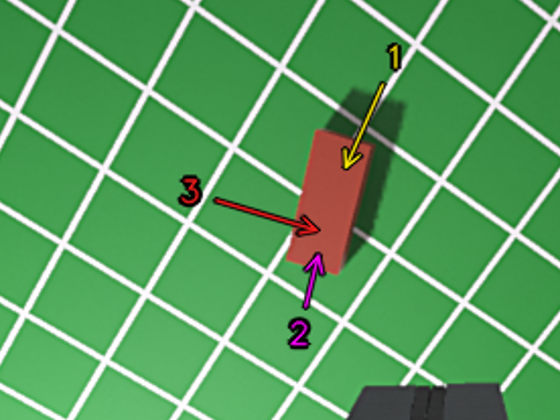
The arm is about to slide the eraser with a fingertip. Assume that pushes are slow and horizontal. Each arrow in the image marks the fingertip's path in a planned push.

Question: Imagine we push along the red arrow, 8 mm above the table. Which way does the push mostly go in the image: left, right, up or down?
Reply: right

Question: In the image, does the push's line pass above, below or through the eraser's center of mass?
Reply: Below it

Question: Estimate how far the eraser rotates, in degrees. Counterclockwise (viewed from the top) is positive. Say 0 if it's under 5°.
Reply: 35
